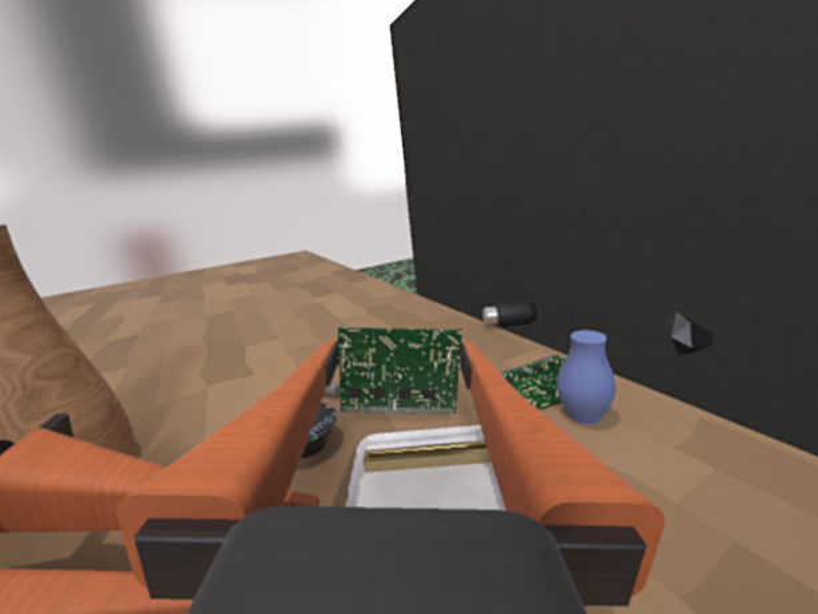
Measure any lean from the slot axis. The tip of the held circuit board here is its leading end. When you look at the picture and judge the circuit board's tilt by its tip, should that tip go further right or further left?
The tip should go further right.
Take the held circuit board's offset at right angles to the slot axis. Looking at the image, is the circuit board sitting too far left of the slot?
Yes
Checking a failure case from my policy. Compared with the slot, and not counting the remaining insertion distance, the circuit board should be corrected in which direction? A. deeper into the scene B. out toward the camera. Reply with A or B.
B
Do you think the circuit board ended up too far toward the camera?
No
